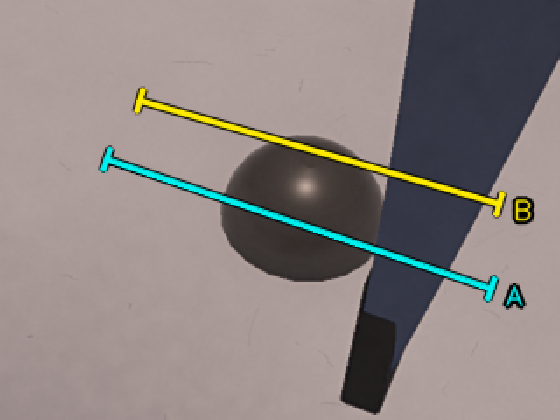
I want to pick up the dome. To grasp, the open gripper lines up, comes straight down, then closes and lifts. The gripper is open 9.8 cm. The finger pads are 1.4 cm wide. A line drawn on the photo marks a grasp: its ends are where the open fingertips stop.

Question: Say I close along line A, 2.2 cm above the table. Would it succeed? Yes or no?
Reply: No
